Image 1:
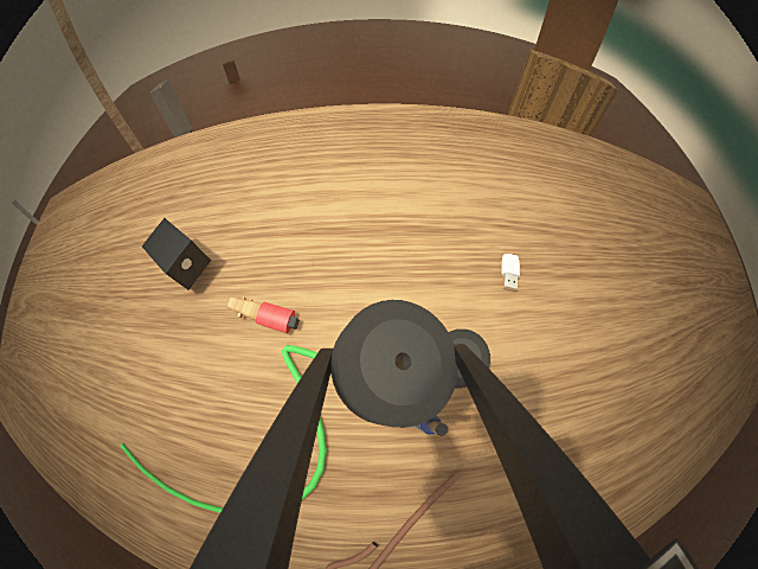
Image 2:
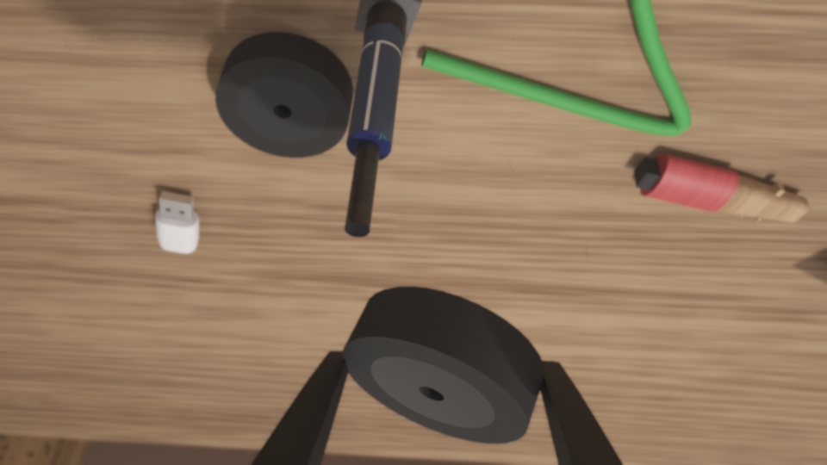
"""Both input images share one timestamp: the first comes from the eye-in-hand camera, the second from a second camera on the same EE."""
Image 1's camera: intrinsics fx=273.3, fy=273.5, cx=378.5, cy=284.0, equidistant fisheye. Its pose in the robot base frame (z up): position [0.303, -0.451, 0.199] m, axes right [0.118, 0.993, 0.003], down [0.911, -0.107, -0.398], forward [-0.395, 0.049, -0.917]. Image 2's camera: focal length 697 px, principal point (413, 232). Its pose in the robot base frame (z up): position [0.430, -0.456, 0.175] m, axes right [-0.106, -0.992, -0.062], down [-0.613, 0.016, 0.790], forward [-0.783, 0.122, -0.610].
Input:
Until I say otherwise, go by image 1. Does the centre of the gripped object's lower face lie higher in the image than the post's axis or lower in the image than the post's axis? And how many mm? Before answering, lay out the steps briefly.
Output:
Leading end at (388, 367), post at (441, 429)
Gap along the axis ≈ 10.7 mm
Pushed straight on, it lands at (387, 370)
Its miss has a component of 62.1 px toward the top of the picture
Scale that way ≈ 2.47 px/mm
Offset = 62.1 / 2.47 = 25.1 mm
Answer: higher, 25.1 mm

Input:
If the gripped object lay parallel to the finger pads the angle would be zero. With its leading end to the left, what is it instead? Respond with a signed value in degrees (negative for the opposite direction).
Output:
19

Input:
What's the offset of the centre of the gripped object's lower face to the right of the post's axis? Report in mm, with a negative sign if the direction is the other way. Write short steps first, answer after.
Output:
Leading end at (388, 367), post at (441, 429)
Gap along the axis ≈ 10.7 mm
Pushed straight on, it lands at (387, 370)
Its miss has a component of 53.8 px to the left
Scale that way ≈ 2.52 px/mm
Offset = 53.8 / 2.52 = 21.3 mm
Answer: -21.3

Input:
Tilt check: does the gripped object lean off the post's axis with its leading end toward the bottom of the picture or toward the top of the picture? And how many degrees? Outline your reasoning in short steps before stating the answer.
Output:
Leading end at (388, 367)
10 mm back along its center line: (399, 362)
If it were straight, that would be at (389, 363)
The difference has a component of 1.1 px toward the top of the picture
At about 3.01 px/mm, that's 1.1 / 3.01 = 0.4 mm
Its tail end leans asin(0.4 / 10) = 2° that way, so its leading end points toward the bottom of the picture
Answer: down, 2°
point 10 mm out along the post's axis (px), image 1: (448, 432)
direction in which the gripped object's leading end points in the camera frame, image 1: [-0.32, 0.41, 0.85]
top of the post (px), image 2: (357, 229)
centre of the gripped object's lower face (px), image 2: (453, 342)
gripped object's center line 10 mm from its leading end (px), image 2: (436, 381)
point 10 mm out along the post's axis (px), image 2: (351, 269)
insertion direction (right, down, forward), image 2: [0.06, -0.79, 0.61]
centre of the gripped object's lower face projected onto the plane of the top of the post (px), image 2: (454, 301)
